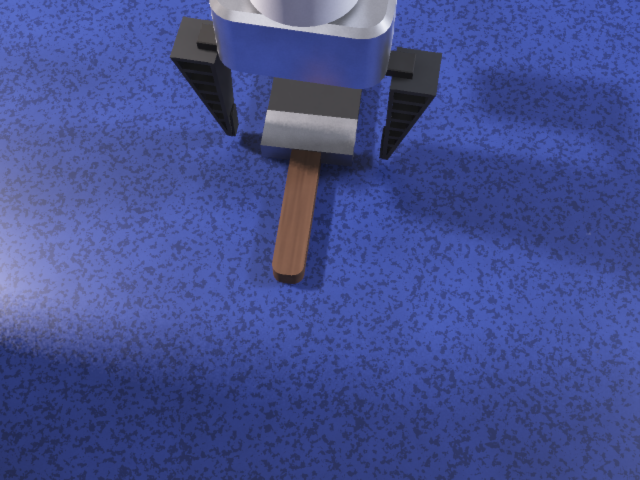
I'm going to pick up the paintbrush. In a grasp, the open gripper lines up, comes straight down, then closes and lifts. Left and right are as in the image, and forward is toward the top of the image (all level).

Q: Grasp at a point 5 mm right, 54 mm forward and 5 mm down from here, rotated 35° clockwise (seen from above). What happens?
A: It slips out as the fingers close.
